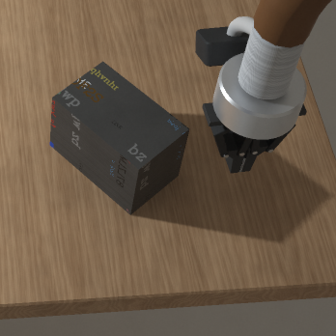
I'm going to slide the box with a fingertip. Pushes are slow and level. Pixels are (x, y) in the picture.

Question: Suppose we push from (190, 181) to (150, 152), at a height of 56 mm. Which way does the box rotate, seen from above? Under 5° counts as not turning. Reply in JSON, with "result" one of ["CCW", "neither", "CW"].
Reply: {"result": "neither"}
